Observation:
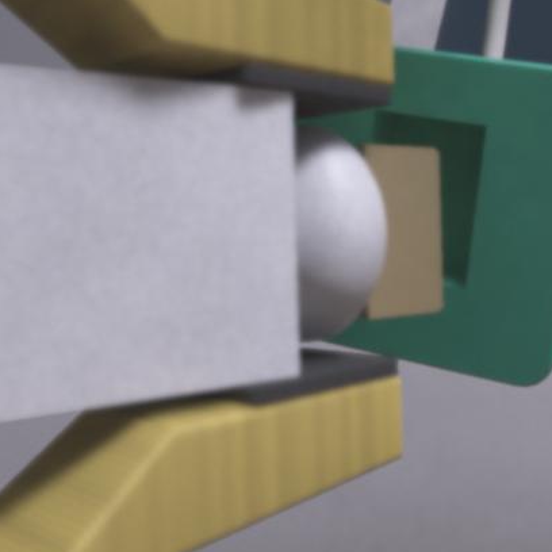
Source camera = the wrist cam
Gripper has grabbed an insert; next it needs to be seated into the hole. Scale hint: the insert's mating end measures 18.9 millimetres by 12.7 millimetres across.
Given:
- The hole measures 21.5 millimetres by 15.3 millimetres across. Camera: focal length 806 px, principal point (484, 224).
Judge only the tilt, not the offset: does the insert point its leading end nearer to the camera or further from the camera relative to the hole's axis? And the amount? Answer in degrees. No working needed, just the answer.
Nearer, 31°

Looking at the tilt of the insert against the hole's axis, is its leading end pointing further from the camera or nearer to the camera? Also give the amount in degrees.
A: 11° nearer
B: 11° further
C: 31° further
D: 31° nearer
D

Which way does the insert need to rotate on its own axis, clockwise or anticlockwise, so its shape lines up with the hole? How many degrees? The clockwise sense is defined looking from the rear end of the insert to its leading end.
Clockwise, 14°

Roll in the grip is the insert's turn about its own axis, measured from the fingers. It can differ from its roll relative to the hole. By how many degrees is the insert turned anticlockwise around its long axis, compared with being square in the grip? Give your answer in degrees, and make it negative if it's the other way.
0

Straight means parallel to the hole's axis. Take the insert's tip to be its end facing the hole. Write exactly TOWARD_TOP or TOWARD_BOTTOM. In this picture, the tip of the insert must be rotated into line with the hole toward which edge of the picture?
TOWARD_TOP

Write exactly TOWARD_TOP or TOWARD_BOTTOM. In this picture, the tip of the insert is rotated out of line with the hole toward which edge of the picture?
TOWARD_BOTTOM

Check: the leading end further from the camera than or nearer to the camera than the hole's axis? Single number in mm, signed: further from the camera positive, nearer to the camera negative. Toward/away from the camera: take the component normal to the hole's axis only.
-0.3
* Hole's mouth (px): (420, 199)
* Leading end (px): (410, 230)
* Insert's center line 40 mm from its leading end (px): (46, 240)
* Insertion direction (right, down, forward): [0.28, -0.13, 0.95]
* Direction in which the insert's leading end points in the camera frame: [0.76, -0.02, 0.65]
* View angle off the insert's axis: 55°
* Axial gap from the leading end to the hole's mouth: 7.1 mm
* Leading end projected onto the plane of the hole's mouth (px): (430, 222)
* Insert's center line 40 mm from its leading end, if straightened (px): (217, 305)
